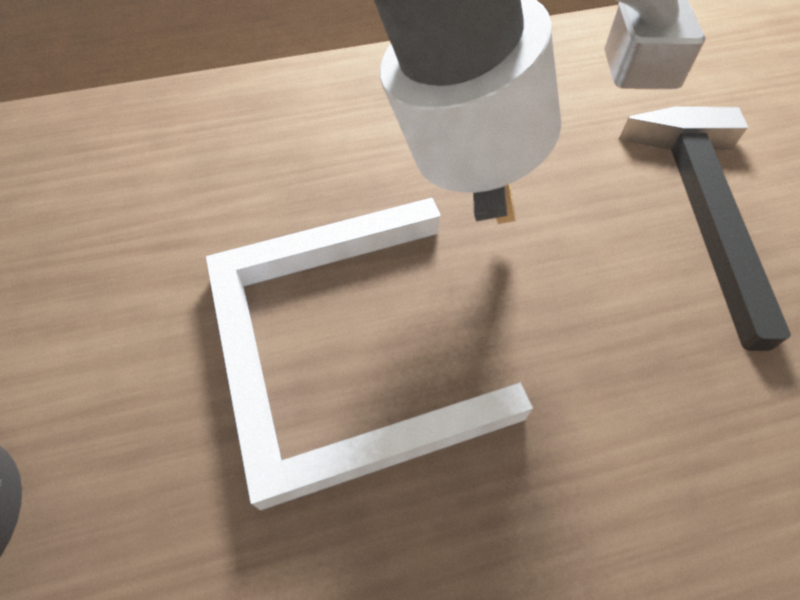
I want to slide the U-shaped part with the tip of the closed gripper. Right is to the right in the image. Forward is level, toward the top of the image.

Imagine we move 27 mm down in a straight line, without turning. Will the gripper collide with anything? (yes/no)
yes
